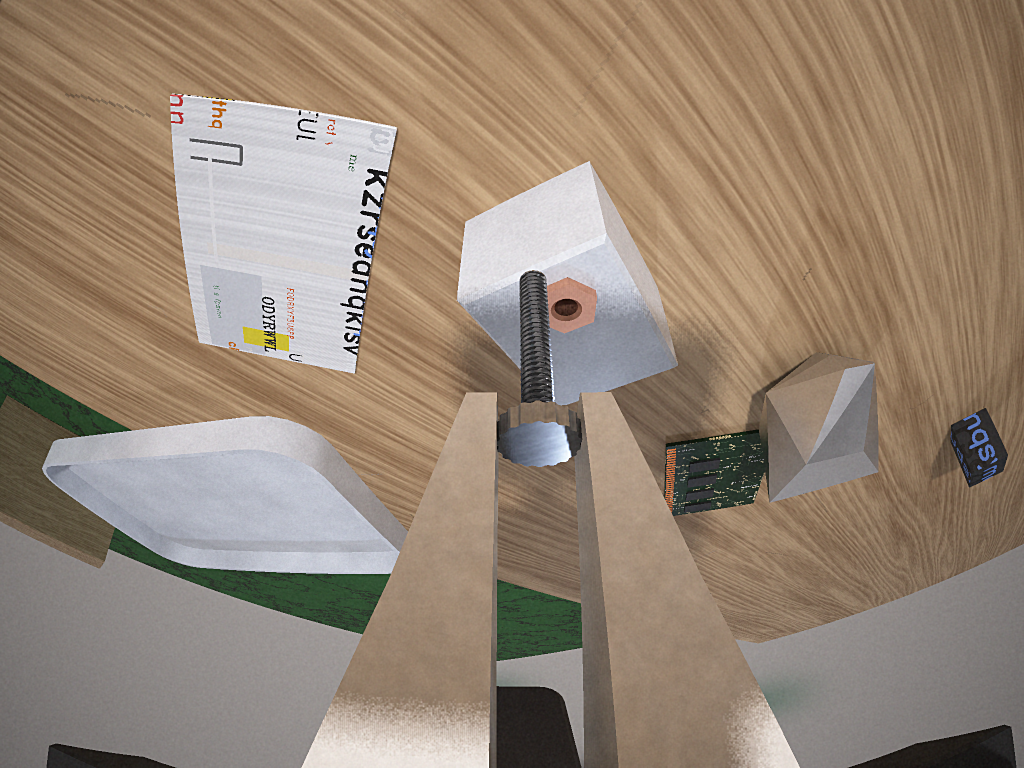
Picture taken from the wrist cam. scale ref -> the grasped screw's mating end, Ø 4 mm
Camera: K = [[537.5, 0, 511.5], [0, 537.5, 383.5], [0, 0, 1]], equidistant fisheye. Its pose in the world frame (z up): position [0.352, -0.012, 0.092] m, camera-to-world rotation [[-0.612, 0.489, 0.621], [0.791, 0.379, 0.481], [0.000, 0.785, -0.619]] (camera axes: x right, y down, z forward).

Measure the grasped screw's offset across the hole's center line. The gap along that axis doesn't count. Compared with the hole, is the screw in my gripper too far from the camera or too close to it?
It's too close to the camera.

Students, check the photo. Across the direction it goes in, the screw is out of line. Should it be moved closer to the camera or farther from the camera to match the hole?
Farther

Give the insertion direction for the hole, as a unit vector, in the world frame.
[0.00, 0.00, -1.00]

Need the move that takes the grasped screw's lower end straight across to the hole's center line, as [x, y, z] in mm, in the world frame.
[13.1, 19.8, 0.0]

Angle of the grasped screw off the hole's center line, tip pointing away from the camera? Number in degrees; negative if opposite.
0.0

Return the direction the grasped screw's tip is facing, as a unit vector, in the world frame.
[0.00, 0.00, -1.00]

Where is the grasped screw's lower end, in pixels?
[532, 279]

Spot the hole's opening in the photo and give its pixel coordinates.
[566, 310]

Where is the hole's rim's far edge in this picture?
[566, 318]

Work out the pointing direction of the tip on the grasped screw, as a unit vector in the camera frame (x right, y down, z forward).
[0.00, -0.79, 0.62]

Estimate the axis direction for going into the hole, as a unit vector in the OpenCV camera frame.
[0.00, -0.79, 0.62]

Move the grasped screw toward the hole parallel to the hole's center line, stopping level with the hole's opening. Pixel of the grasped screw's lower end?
[530, 213]
